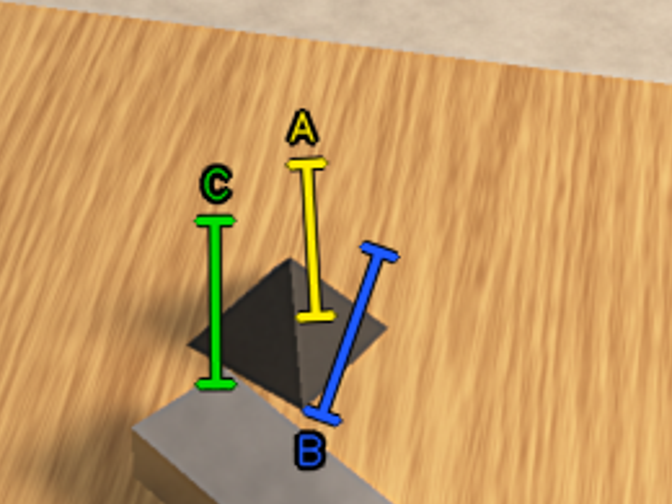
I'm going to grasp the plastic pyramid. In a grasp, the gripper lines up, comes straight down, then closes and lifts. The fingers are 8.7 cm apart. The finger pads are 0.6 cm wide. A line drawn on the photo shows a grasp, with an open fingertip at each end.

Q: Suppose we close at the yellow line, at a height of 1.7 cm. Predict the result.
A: A finger hits the plastic pyramid on the way in.
